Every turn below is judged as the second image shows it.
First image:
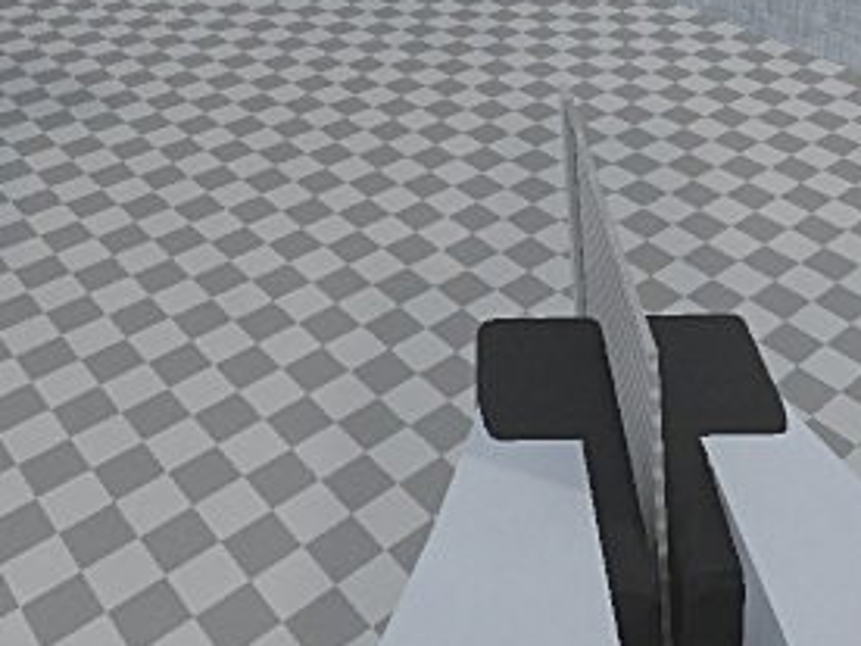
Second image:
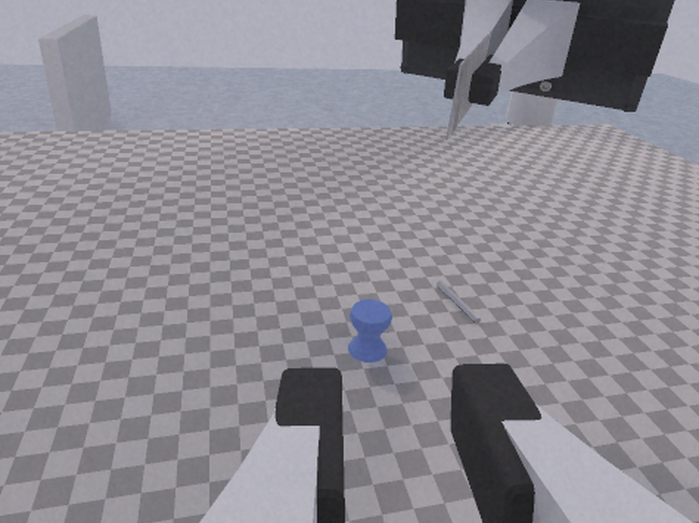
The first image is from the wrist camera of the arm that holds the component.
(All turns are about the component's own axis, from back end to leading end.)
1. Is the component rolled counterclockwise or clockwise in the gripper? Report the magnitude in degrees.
clockwise, 3.5 deg
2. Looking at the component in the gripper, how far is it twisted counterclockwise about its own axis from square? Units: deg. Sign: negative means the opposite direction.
-3.5
